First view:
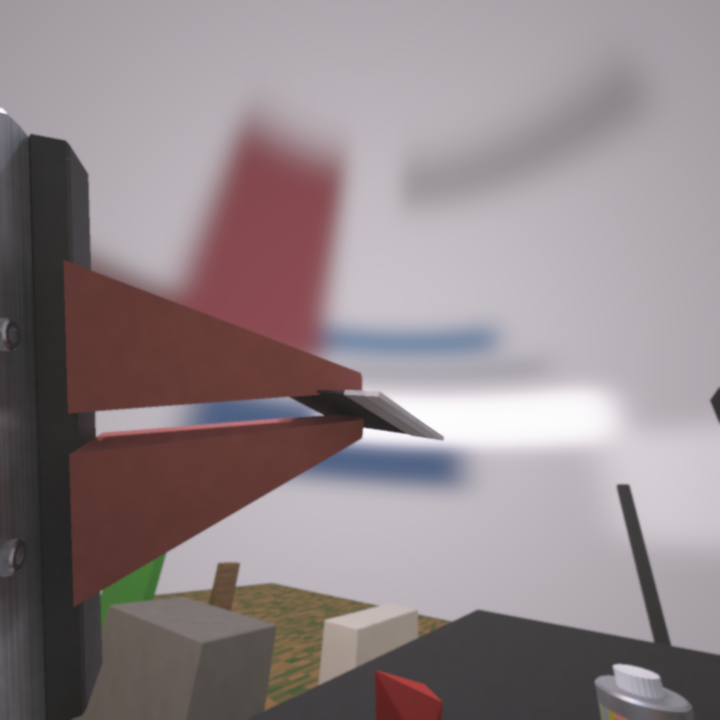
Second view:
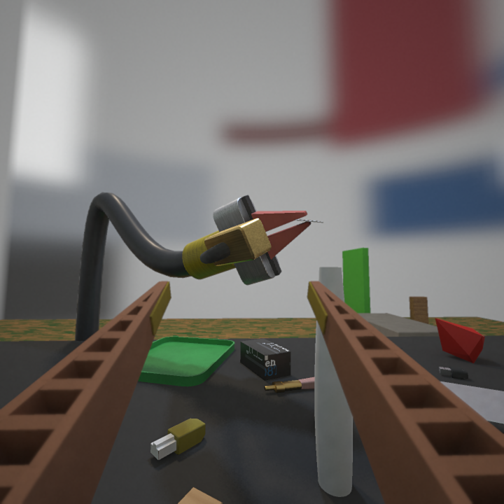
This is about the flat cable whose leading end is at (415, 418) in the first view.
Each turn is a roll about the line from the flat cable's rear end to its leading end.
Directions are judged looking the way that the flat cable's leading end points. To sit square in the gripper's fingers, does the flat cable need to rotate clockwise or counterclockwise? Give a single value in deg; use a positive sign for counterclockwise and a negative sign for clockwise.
-29
